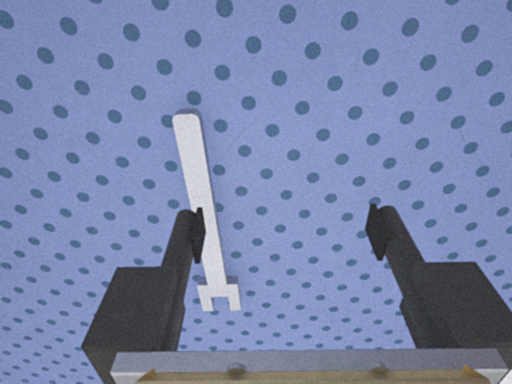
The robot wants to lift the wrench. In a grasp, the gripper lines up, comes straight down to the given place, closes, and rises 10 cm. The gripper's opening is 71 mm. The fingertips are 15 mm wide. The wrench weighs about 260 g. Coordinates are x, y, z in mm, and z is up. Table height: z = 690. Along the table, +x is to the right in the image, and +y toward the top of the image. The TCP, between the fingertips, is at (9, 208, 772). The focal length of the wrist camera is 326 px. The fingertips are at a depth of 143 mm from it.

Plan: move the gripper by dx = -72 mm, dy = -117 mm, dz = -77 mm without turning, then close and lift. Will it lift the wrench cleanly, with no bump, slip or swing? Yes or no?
Yes
